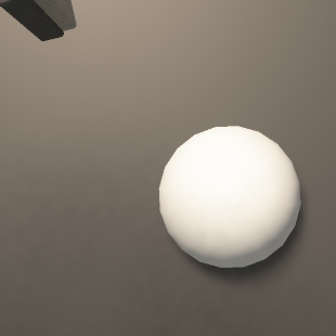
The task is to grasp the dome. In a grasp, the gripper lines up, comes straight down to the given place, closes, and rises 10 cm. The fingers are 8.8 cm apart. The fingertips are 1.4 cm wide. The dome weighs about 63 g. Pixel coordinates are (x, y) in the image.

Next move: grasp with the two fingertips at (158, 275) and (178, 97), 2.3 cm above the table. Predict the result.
It slips out as the fingers close.
